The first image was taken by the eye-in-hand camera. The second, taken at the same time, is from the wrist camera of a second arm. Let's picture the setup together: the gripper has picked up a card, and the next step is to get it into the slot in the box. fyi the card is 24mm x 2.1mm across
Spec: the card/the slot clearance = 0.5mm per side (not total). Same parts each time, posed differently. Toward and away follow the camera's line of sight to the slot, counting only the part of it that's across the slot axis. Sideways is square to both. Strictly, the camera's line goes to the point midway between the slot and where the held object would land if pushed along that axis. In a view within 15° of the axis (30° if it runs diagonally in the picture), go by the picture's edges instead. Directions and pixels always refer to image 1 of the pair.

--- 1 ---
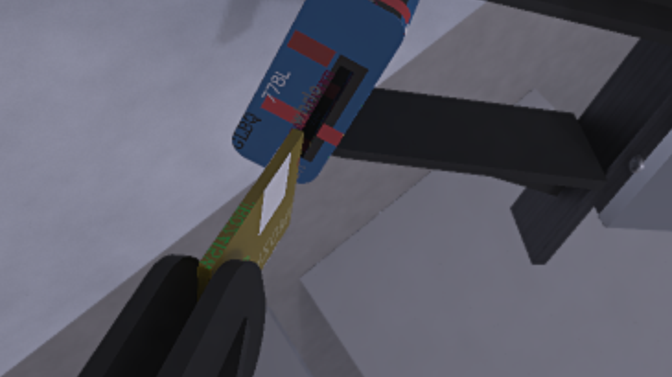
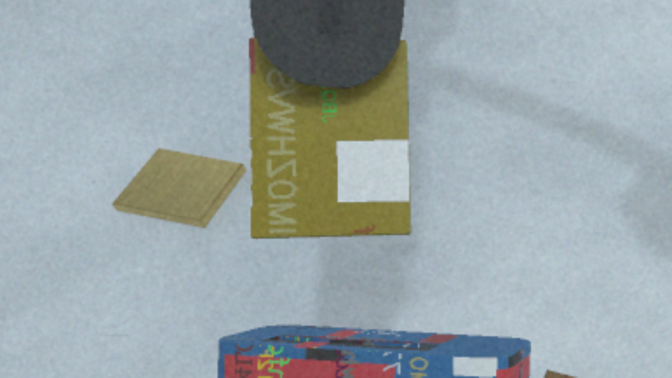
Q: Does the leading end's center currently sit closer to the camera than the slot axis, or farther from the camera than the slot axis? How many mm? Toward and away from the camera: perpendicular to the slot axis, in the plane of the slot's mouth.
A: farther, 2.5 mm
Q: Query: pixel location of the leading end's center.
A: (291, 177)
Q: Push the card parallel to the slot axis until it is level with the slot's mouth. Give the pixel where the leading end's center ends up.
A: (318, 123)

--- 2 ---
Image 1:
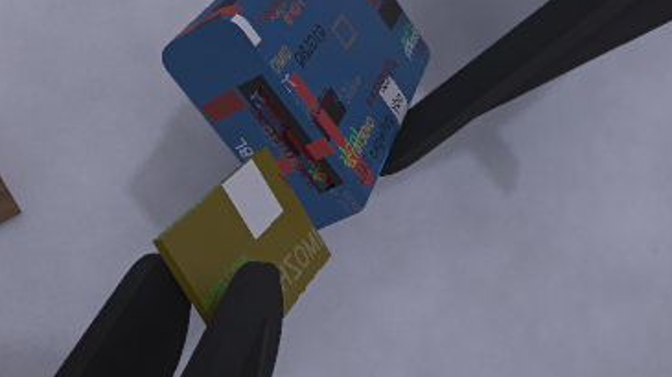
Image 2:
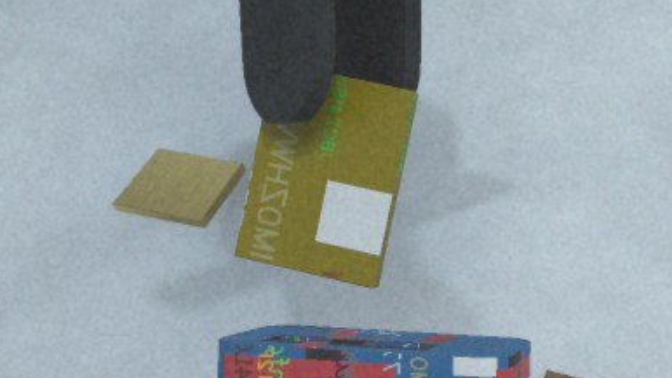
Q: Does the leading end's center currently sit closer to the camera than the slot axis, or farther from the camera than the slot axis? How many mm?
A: farther, 3.2 mm
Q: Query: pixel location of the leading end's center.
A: (295, 202)
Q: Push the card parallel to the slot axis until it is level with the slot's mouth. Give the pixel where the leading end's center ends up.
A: (314, 168)

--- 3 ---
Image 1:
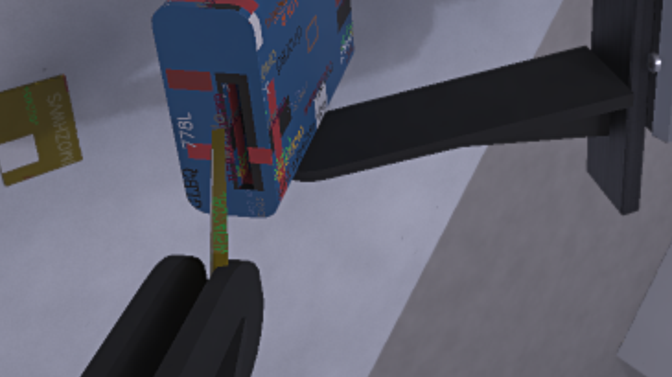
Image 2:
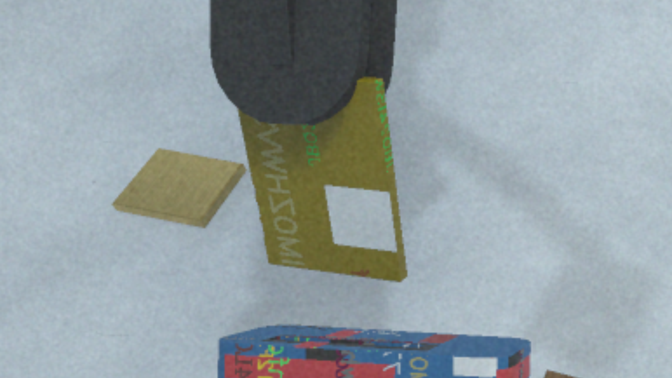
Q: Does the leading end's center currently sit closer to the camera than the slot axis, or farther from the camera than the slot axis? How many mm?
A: farther, 1.7 mm
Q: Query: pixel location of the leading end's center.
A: (216, 183)
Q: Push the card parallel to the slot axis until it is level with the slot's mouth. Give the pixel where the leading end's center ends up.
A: (239, 146)

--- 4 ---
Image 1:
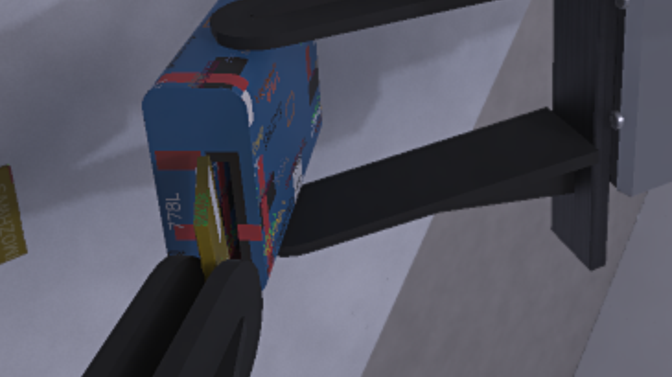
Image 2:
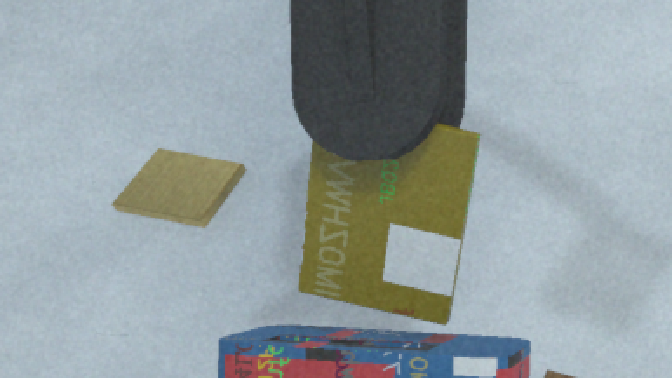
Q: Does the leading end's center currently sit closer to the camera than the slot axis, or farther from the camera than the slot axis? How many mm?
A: closer, 3.9 mm
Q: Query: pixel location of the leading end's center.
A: (215, 216)
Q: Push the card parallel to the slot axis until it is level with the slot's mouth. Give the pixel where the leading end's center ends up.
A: (224, 197)

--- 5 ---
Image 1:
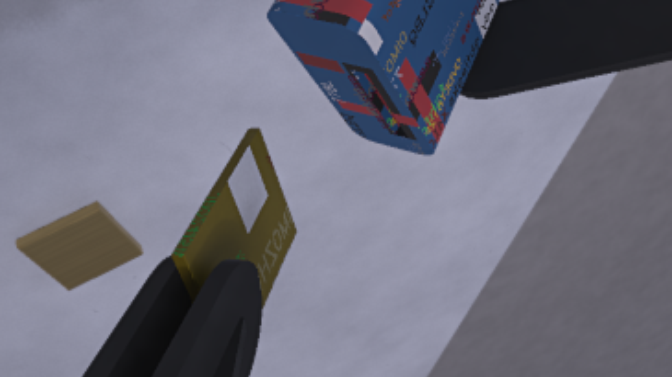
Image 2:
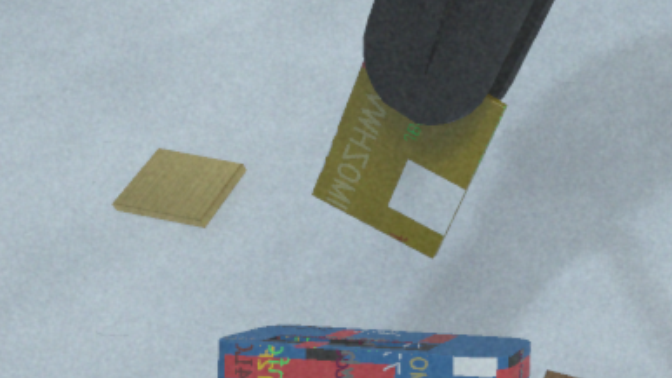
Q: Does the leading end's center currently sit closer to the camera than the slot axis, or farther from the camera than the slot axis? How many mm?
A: farther, 9.9 mm
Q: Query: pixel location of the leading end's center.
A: (274, 181)
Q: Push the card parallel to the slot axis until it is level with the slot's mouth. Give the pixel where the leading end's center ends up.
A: (318, 95)
